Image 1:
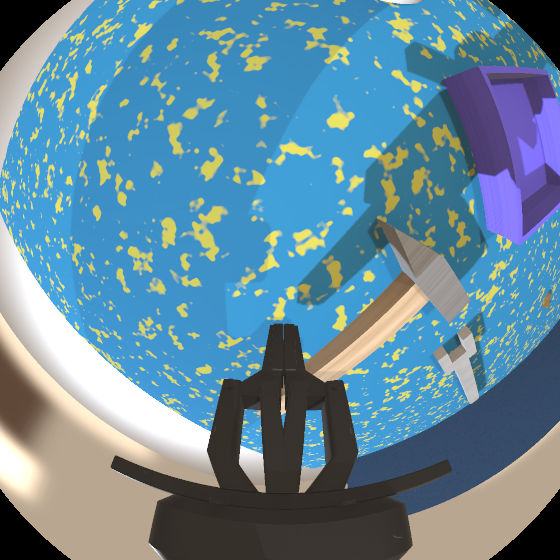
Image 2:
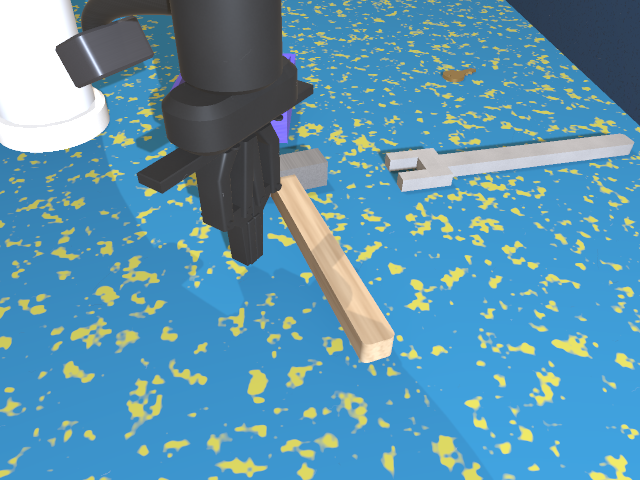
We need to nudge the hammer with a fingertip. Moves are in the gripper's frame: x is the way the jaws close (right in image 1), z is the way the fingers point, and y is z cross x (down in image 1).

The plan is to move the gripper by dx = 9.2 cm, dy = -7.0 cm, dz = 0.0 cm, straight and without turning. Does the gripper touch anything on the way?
Yes.

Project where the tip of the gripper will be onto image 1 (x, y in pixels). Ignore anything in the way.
(459, 220)
